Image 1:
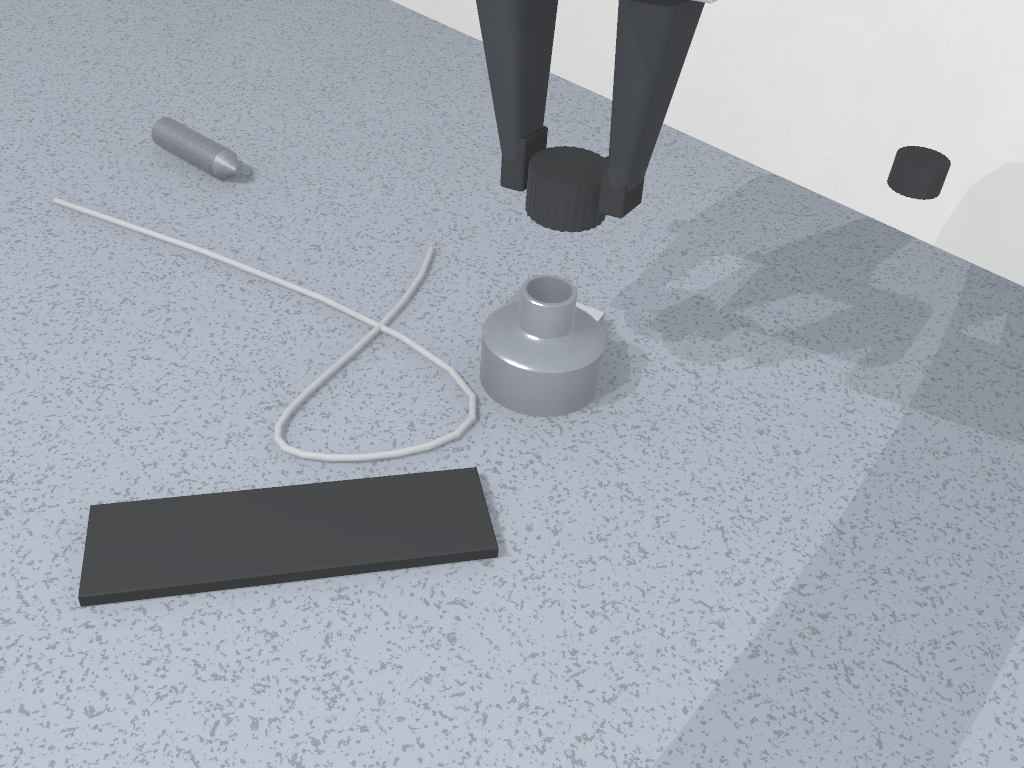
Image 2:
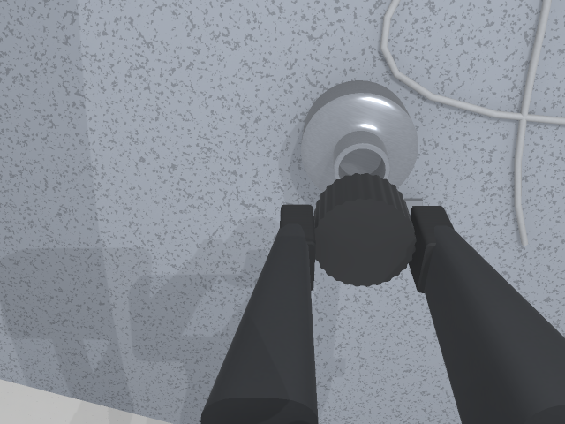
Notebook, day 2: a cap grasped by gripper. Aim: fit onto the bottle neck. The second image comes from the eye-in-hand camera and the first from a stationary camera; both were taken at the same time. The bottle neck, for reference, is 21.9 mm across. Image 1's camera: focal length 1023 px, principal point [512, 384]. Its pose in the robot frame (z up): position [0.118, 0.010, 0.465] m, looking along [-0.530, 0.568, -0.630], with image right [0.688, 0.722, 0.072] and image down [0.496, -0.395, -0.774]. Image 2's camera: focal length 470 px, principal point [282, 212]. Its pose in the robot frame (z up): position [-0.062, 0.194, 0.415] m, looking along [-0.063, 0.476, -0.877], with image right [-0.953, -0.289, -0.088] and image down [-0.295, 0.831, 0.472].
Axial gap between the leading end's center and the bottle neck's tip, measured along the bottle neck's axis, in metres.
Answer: 0.0352 m

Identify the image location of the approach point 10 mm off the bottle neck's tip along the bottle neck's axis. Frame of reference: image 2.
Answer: [363, 181]

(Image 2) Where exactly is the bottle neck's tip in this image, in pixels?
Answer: [361, 170]

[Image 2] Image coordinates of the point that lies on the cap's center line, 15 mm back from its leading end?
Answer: [362, 239]

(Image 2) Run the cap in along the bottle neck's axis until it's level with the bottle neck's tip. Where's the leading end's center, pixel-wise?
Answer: [355, 171]

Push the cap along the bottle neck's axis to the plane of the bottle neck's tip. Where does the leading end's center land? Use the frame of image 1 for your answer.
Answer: [555, 291]

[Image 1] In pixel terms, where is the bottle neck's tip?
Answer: [549, 289]

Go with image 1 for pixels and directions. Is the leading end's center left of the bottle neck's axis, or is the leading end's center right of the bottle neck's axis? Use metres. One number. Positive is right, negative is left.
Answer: 0.0026

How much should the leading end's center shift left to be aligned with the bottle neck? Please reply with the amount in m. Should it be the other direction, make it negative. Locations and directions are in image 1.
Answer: 0.0026

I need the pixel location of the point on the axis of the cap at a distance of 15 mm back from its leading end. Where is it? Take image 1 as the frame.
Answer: [569, 173]

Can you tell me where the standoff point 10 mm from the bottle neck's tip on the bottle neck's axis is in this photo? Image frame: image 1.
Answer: [551, 267]

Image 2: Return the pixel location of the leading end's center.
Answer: [360, 215]

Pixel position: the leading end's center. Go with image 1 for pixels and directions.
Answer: [565, 210]

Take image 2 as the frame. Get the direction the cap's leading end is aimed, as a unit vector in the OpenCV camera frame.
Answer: [0.10, -0.45, 0.89]

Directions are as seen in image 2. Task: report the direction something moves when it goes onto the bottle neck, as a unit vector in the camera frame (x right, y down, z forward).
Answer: [0.09, -0.47, 0.88]
